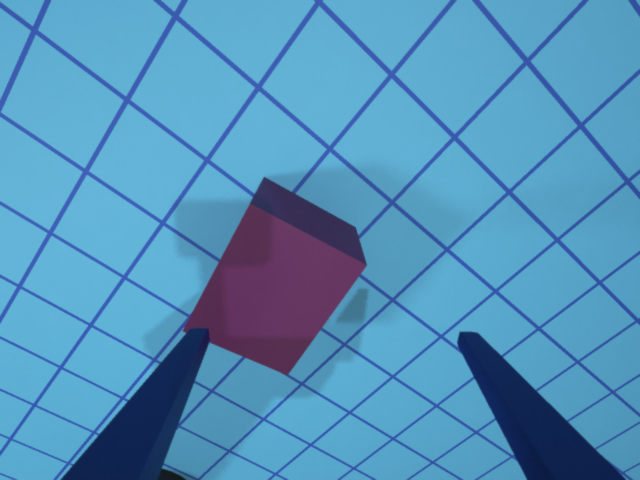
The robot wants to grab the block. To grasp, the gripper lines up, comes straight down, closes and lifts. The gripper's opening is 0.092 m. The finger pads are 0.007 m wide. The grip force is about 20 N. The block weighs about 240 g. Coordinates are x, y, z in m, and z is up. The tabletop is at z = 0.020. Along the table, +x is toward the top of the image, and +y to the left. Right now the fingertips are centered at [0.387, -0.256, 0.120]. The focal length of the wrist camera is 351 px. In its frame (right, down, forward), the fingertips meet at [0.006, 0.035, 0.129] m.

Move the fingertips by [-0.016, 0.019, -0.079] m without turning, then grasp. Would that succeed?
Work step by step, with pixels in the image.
Open fingertips: [217, 267] and [372, 270]
Their height above the table: 0.020 m
Way in: a finger hits the block at [202, 293].
Answer: No
